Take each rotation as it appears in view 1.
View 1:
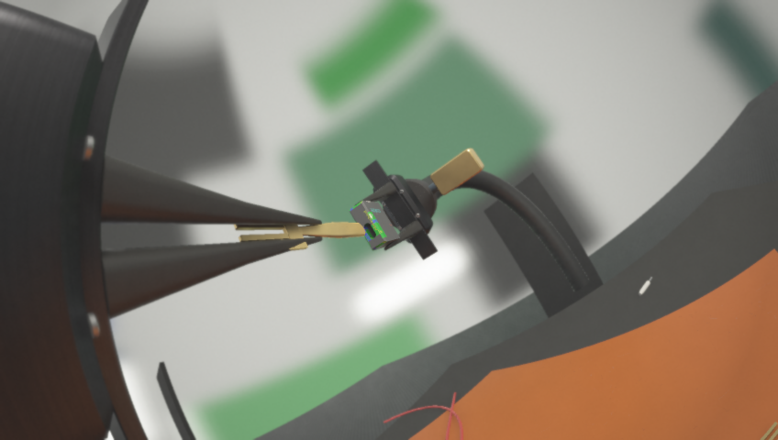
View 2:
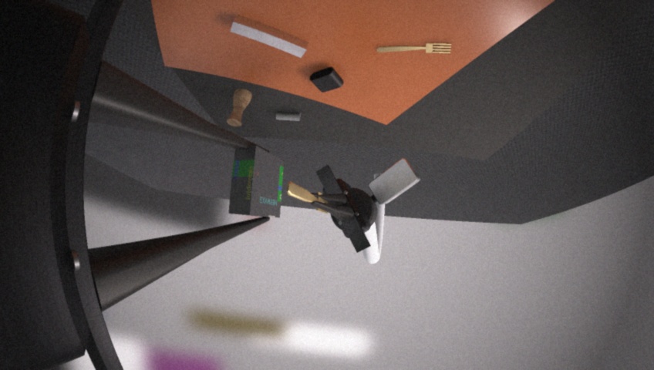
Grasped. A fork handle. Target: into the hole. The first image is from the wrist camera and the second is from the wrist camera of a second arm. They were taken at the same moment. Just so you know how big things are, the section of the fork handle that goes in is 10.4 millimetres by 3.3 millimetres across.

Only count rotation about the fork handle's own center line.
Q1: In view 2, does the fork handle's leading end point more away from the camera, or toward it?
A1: Toward
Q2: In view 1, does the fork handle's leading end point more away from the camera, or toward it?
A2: Away
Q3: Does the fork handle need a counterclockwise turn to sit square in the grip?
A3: No
